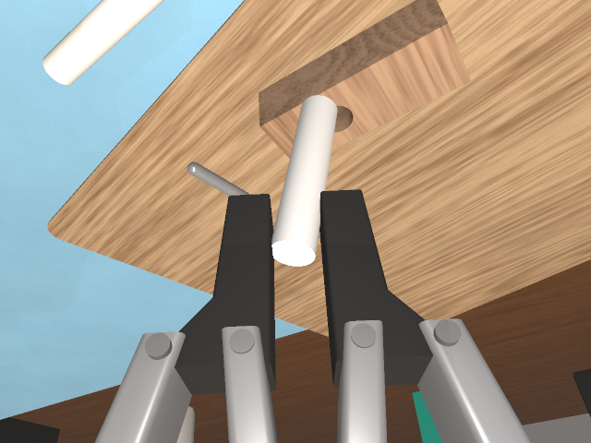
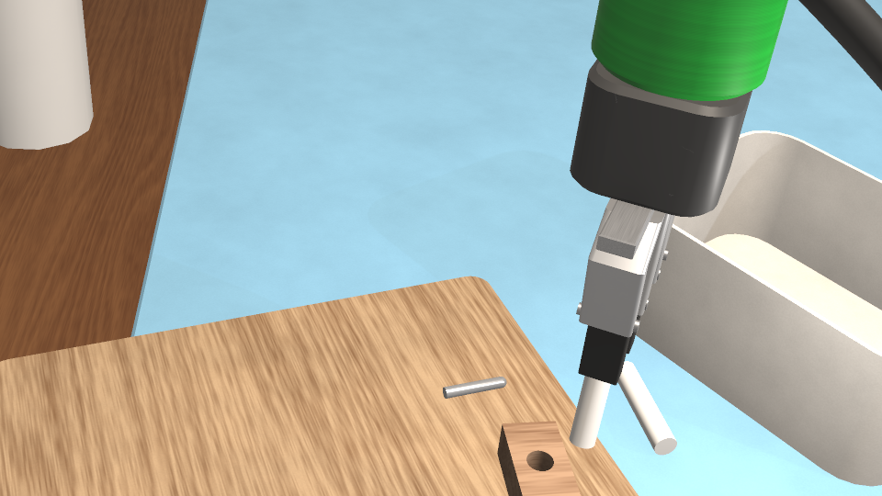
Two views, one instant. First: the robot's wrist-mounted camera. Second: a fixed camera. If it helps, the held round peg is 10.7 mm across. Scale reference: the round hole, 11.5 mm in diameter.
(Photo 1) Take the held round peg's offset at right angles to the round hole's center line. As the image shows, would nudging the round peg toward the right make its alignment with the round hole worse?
No

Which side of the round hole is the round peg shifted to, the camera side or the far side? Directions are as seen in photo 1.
The camera side, 15.1 mm.

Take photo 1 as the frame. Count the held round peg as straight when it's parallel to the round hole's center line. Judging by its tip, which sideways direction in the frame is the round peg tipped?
Right

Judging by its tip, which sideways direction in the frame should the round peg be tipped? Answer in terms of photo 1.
Left
